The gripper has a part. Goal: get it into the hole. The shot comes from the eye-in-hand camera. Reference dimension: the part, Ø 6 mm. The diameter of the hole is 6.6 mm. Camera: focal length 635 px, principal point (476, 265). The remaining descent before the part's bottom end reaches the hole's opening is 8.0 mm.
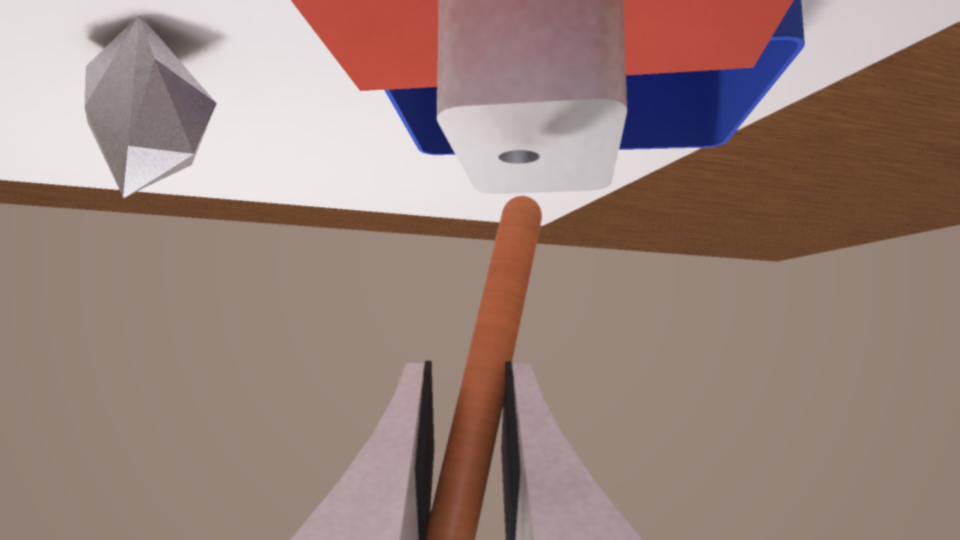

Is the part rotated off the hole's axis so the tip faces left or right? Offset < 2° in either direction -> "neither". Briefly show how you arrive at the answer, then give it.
Tip at (525, 198)
30 mm back along its center line: (482, 393)
If it were straight, that would be at (526, 403)
The difference has a component of 43.2 px left
At about 7.3 px/mm, that's 43.2 / 7.3 = 5.9 mm
Its tail end leans asin(5.9 / 30) = 11° that way, so its tip points right
Answer: Right
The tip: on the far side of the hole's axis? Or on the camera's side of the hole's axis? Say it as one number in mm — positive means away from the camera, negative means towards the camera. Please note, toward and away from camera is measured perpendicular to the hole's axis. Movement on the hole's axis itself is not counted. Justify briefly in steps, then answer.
Tip at (525, 198), hole at (519, 157)
Gap along the axis ≈ 8.0 mm
Pushed straight in, it lands at (525, 147)
Its miss has a component of 9.2 px towards the camera
Scale that way ≈ 2.16 px/mm
Offset = 9.2 / 2.16 = 4.3 mm
Answer: -4.3
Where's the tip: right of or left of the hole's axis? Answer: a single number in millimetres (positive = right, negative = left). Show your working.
Tip at (525, 198), hole at (519, 157)
Gap along the axis ≈ 8.0 mm
Pushed straight in, it lands at (525, 147)
Its miss has a component of 6.2 px right
Scale that way ≈ 6.45 px/mm
Offset = 6.2 / 6.45 = 1.0 mm
Answer: +1.0
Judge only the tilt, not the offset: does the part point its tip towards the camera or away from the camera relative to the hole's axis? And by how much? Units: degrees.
15° away
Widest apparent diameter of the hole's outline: 42 px
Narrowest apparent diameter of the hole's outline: 14 px
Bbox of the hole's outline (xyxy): [498, 150, 539, 163]
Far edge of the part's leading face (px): (525, 203)
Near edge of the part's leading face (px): (526, 194)
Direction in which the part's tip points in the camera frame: [0.22, -0.90, 0.38]
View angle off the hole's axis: 71°
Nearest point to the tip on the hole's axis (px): (519, 206)
